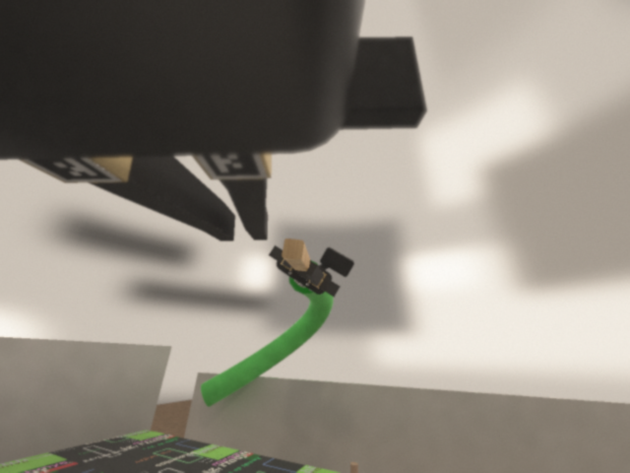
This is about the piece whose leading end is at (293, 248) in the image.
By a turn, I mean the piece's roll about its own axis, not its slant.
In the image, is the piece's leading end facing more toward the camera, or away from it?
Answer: toward

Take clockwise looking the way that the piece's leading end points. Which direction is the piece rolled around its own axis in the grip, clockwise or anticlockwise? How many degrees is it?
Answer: clockwise, 25°

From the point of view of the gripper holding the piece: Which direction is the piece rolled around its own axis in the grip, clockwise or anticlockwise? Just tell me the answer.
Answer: clockwise
